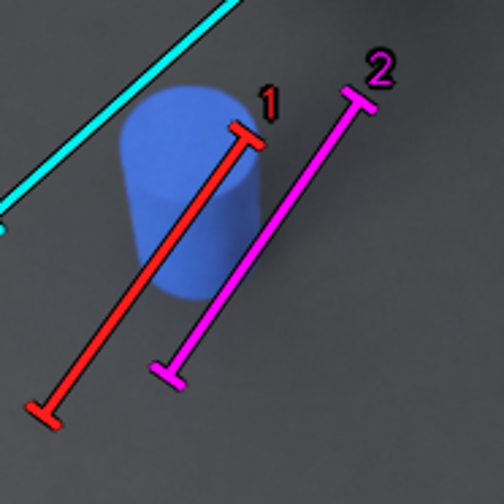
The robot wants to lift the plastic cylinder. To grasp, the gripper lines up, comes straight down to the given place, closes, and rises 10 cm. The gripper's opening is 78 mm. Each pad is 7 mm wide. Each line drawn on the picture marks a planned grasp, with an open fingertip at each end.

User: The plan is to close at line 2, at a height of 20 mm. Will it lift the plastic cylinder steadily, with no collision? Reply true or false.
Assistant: false
